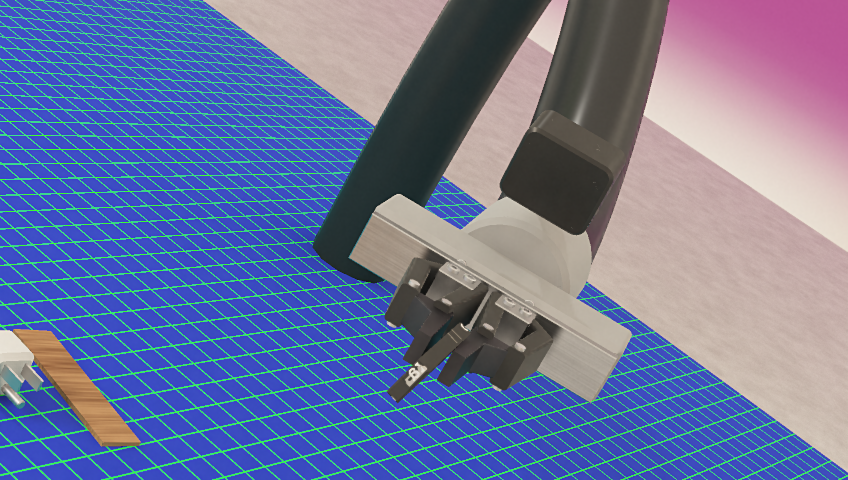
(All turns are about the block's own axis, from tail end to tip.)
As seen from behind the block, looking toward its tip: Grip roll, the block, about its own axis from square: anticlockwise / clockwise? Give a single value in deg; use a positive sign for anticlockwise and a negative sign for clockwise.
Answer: +15

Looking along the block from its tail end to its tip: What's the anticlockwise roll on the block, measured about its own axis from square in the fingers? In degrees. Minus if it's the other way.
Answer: +15

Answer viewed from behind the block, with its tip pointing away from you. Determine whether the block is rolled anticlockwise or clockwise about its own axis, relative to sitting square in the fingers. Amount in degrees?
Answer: Anticlockwise, 15°
